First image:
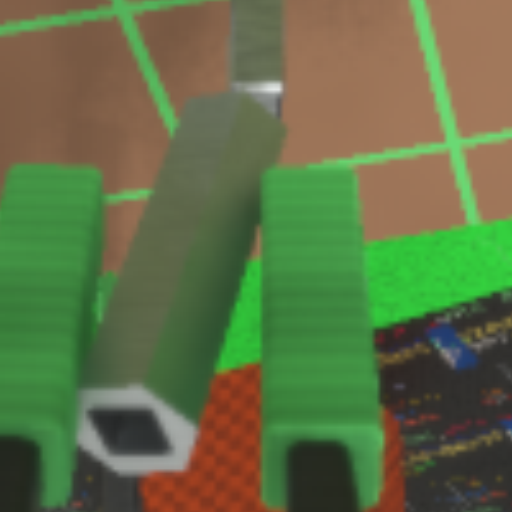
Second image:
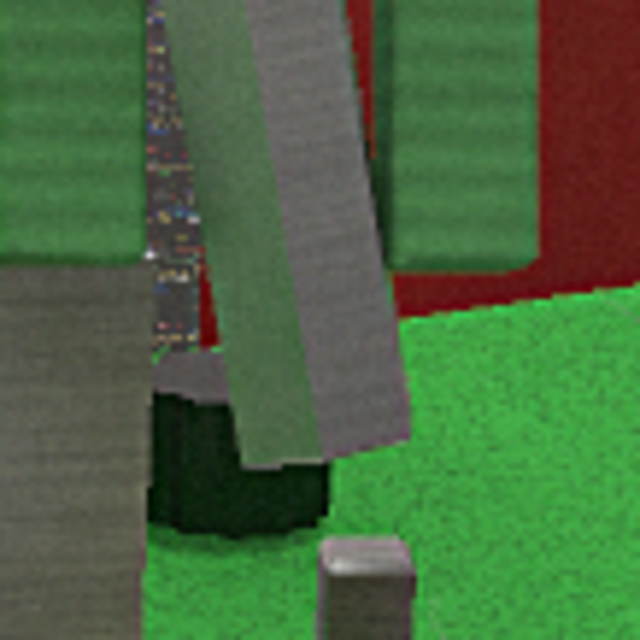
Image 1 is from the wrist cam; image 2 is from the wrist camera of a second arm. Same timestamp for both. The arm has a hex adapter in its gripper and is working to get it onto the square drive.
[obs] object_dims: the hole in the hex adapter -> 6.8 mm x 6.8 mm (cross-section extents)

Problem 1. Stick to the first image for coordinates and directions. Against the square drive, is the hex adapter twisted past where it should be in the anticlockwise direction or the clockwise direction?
anticlockwise
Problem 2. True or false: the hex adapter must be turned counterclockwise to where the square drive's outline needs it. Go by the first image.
False
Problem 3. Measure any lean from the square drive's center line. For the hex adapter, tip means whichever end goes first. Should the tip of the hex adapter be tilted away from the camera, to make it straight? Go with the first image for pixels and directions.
No
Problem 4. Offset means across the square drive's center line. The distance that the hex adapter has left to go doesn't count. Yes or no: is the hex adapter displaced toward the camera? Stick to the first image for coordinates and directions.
Yes
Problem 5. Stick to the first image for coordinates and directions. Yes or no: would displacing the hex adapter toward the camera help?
No
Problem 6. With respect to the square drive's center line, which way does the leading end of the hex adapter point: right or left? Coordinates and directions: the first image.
right
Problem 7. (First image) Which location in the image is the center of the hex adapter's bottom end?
[232, 133]
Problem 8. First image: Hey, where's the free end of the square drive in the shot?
[255, 106]
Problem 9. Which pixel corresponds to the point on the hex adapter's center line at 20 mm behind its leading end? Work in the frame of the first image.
[192, 251]
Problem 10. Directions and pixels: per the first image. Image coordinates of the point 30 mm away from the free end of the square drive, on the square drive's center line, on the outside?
[254, 317]
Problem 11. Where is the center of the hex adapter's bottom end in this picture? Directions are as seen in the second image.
[330, 447]
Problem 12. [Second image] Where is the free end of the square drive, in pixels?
[368, 548]
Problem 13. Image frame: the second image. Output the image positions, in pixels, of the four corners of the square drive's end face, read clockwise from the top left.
[327, 535], [401, 536], [410, 561], [333, 560]
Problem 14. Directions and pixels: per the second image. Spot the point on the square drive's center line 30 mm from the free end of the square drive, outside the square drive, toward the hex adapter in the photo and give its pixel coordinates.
[393, 124]
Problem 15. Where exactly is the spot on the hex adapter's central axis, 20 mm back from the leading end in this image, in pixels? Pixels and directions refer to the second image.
[281, 163]
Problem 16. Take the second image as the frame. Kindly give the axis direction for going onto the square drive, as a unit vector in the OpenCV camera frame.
[-0.03, 0.94, 0.33]
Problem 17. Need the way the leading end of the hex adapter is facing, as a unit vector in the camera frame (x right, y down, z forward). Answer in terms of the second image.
[0.18, 0.97, 0.18]
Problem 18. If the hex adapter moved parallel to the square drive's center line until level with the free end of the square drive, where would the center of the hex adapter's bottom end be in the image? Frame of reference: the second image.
[325, 535]
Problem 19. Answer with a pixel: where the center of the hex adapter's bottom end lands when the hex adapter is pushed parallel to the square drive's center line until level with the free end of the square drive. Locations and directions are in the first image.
[232, 90]
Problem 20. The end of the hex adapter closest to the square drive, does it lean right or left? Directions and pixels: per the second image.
It leans right.
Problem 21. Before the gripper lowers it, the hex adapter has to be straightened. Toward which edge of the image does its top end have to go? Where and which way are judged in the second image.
Right
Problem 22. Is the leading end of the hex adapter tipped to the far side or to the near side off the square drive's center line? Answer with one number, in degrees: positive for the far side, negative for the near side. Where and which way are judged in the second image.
-8
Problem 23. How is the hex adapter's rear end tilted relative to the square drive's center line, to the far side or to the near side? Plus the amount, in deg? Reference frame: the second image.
far side, 8 deg
